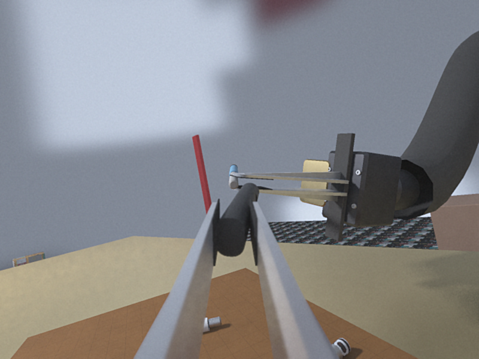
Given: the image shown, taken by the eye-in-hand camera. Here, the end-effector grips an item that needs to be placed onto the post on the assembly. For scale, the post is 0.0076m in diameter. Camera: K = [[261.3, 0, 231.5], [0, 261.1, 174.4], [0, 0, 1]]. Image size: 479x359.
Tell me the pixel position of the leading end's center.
[249, 191]

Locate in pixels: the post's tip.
[233, 184]

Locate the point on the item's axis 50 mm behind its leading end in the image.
[242, 208]

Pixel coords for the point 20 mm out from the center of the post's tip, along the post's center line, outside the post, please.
[233, 189]

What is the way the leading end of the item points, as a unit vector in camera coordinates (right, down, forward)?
[0.15, -0.12, 0.98]

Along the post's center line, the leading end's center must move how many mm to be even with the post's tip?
Can't tell exactly when looking along the axis: about 0 to 21 mm. A side view would help.

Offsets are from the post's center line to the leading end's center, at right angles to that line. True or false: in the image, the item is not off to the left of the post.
True

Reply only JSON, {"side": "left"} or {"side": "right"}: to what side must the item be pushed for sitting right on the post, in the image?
{"side": "left"}

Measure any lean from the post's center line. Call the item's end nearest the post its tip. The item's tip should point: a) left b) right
a

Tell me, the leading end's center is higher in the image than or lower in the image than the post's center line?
lower

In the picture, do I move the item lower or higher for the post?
Move it higher in the picture.

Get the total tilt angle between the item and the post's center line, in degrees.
8.0°
